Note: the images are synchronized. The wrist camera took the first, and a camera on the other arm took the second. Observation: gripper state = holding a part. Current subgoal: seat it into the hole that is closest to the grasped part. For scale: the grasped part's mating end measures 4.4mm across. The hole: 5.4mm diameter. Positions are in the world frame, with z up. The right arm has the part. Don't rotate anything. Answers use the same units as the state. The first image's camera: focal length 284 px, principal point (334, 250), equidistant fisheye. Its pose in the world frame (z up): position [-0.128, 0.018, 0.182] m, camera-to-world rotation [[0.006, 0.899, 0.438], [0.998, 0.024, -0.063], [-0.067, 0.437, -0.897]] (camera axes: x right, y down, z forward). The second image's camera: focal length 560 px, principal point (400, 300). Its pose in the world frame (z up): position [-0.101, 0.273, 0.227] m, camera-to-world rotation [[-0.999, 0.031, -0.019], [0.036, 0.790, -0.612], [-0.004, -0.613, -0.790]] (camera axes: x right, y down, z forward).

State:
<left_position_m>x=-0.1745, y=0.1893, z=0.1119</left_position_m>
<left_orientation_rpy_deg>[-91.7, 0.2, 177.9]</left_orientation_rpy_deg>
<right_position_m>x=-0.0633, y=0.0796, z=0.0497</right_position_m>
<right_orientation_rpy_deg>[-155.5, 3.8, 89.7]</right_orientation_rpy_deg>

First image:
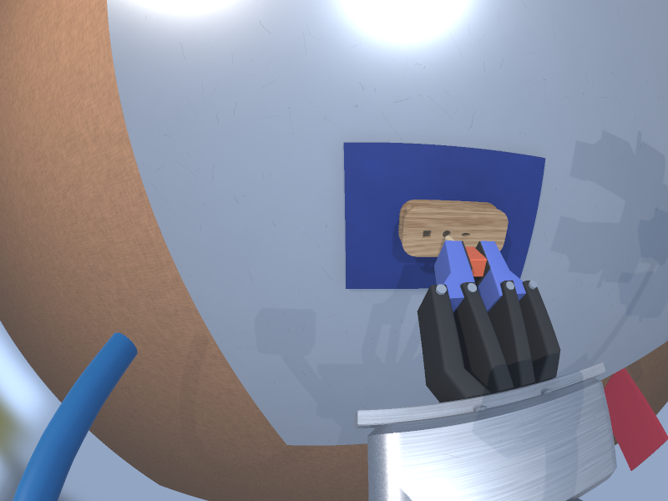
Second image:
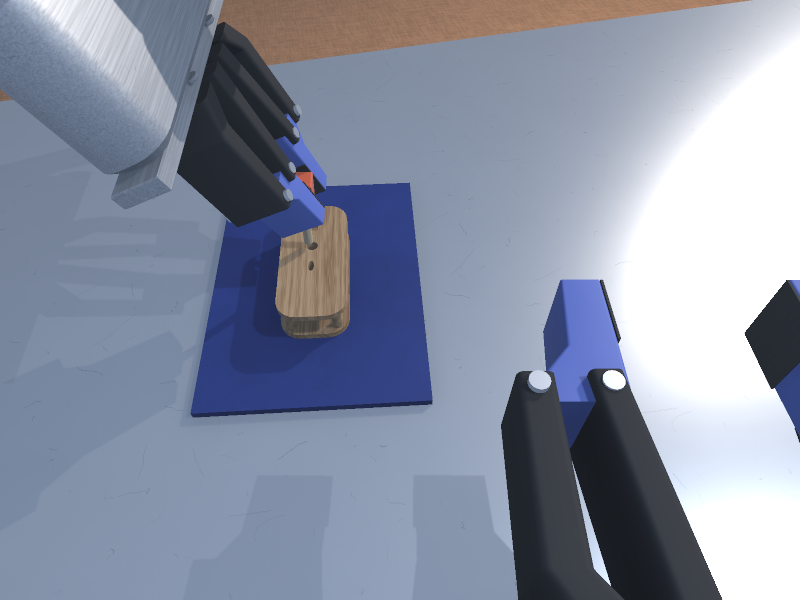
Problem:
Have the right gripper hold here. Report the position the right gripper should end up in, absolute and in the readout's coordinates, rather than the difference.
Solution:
x=-0.0633, y=0.0796, z=0.0497
